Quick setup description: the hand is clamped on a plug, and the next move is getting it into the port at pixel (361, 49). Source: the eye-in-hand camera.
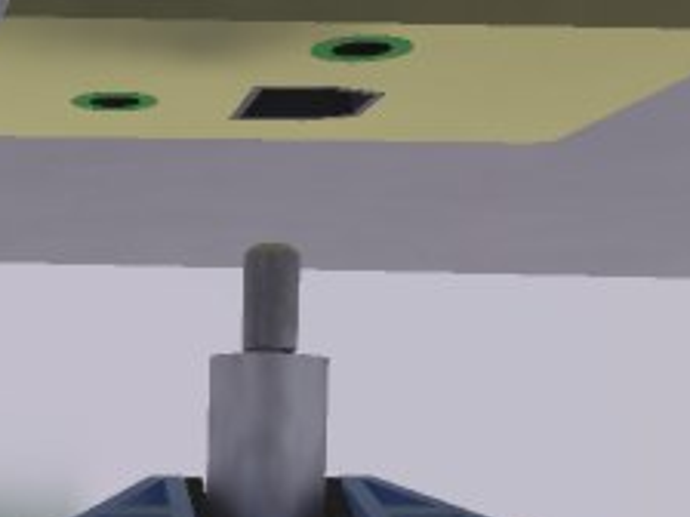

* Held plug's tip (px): (272, 246)
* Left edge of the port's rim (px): (330, 50)
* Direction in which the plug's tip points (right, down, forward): [0.03, -1.00, 0.00]
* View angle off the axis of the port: 75.9 deg
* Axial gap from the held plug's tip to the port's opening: 17.6 mm
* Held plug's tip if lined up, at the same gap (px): (359, 238)
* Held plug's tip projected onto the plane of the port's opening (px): (273, 65)

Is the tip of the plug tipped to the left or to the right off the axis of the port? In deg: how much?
Right, 1.1 deg

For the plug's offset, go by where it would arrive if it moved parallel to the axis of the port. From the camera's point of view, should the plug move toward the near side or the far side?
Toward the near side.

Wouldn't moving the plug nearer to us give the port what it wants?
Yes
